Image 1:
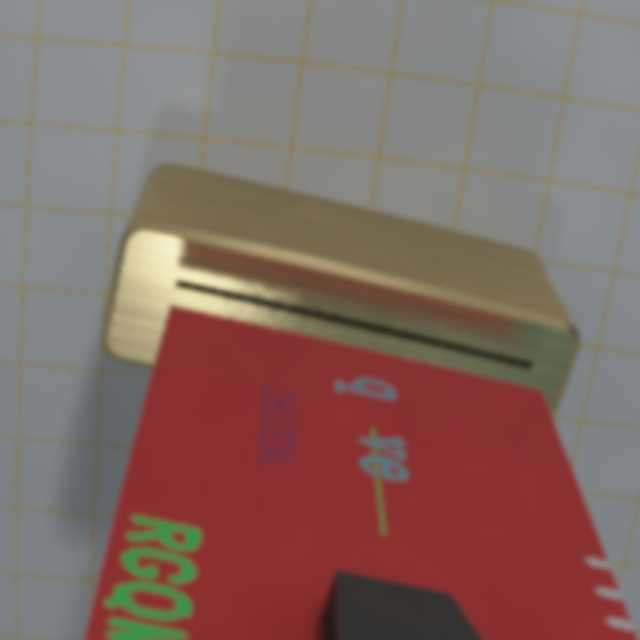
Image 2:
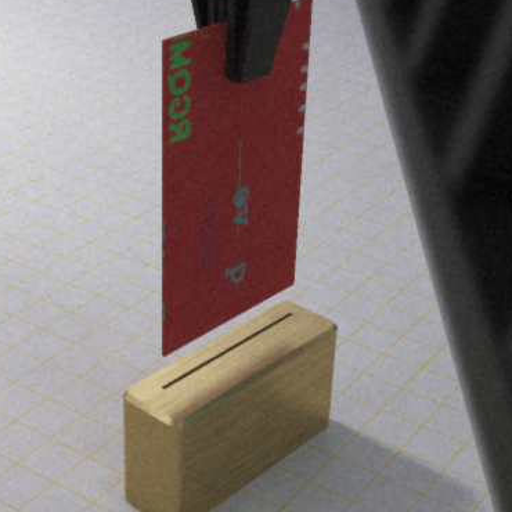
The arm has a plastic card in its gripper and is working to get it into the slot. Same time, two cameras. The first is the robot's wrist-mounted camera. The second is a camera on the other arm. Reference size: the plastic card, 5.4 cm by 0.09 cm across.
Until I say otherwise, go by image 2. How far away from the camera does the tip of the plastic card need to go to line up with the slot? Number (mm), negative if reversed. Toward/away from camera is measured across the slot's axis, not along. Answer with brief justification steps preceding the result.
Image 2: leading end at (231, 318), slot at (230, 348)
Image 1: leading end at (358, 349), slot at (357, 324)
Let g be the gap along the axis, d the offset away from image 2's camera, and s the offset to the right in image 2
s ≈ -0.1 mm
In image 2 it looks 8.4 mm out along the axis: 0.84 g + 0.55 d = 8.4
In image 1 it looks -0.2 mm across the axis (right is positive): 0.94 d + 0.35 s = -0.2
Solving: g = 10.1 mm, d = -0.2 mm
So: 0.2
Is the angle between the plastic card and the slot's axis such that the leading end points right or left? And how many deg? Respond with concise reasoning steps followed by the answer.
Leading end at (231, 318)
50 mm back along its center line: (237, 153)
If it were straight, that would be at (237, 153)
The difference has a component of 0.3 px left
At about 3.88 px/mm, that's 0.3 / 3.88 = 0.1 mm
Its back end leans asin(0.1 / 50) = 0° that way
So: 0°
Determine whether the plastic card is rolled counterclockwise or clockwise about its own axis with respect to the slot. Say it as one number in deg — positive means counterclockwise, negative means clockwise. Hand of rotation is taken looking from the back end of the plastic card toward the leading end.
0
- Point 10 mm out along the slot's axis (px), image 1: (359, 348)
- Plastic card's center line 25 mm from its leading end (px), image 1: (365, 423)
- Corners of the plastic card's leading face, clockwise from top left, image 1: (180, 305), (532, 387), (530, 393), (178, 311)
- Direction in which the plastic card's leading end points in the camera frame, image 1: [-0.06, -0.49, 0.87]
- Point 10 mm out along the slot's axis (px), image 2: (232, 318)
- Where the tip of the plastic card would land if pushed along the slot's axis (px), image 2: (230, 349)
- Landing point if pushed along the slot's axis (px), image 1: (356, 324)
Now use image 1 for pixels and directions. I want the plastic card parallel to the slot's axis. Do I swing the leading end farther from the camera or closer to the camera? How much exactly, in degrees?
0°
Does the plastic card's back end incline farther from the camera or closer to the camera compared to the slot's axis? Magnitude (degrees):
0°
